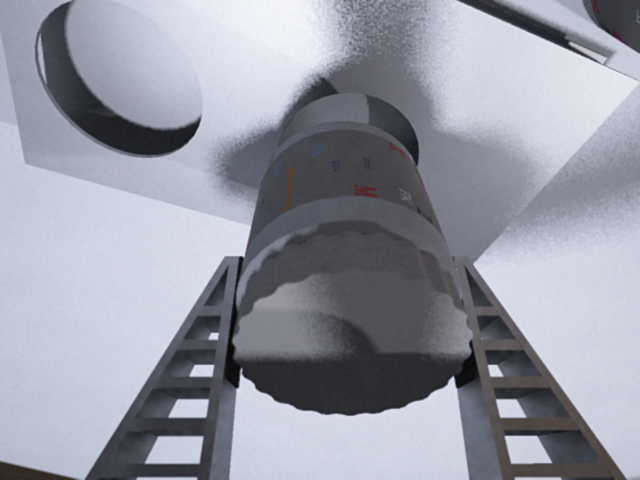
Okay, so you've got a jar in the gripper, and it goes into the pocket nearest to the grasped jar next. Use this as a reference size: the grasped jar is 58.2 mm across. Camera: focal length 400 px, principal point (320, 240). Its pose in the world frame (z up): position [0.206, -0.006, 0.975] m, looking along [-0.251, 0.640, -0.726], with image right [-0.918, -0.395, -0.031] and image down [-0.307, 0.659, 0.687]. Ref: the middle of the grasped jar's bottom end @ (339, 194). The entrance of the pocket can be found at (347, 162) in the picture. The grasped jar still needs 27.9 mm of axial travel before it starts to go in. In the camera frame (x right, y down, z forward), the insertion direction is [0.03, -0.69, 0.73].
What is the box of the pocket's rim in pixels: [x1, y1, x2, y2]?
[277, 93, 418, 216]
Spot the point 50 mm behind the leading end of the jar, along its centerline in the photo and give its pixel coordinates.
(346, 292)
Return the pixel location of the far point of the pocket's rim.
(347, 216)
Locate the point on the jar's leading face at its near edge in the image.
(337, 124)
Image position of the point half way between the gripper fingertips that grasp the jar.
(344, 265)
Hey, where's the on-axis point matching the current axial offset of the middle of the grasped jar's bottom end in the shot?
(348, 202)
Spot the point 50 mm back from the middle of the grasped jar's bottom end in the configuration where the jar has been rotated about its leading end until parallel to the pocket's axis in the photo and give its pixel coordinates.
(340, 302)
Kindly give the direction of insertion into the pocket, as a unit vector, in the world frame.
[0.00, 0.00, -1.00]
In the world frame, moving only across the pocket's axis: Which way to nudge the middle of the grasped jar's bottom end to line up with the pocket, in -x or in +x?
-x
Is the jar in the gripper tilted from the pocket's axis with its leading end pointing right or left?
left
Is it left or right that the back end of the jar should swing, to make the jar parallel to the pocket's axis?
left
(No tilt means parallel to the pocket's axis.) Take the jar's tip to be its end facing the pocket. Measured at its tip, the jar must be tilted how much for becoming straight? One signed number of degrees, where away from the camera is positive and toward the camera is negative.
-5°
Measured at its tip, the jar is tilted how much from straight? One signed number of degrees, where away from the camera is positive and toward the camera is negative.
+5°
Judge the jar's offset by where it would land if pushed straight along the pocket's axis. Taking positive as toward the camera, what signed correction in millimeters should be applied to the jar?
-4.0 mm
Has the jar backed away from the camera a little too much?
No
